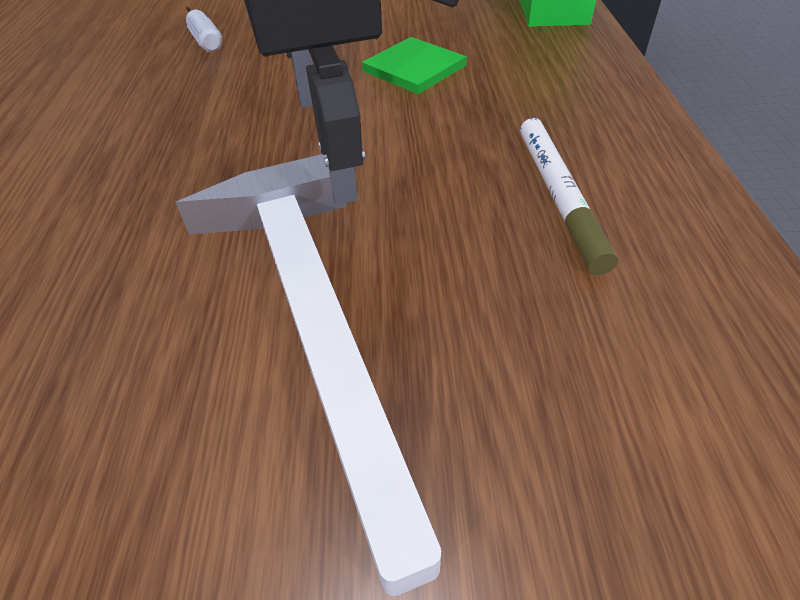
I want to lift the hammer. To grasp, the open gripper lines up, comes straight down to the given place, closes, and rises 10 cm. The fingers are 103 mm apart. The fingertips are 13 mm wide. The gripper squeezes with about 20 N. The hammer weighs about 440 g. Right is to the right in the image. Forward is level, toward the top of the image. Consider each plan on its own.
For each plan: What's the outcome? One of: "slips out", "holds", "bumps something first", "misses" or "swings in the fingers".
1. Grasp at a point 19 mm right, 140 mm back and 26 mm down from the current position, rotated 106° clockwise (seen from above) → swings in the fingers
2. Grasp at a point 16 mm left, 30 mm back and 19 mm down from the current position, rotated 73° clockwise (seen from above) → holds
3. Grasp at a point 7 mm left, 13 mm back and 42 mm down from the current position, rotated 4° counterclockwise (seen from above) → bumps something first
